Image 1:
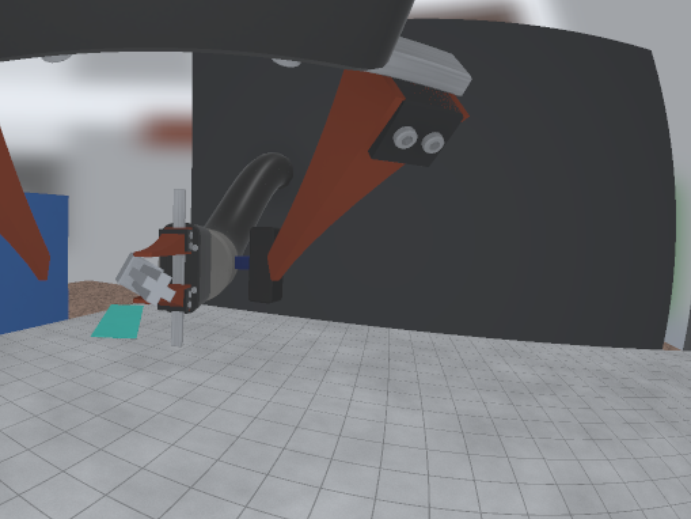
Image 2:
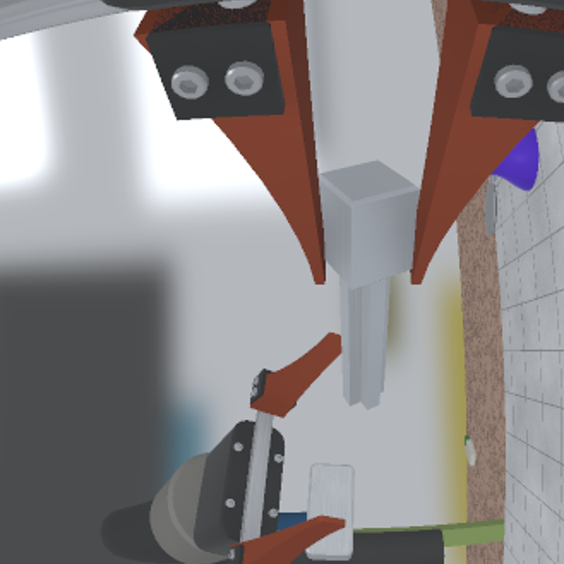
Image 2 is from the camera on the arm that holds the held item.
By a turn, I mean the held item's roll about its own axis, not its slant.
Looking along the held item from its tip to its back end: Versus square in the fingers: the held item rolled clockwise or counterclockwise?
clockwise
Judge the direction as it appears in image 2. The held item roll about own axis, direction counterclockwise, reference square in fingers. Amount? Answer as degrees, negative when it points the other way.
29.3
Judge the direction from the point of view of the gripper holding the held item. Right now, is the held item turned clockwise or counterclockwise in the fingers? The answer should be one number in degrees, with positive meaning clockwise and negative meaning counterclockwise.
-29.3
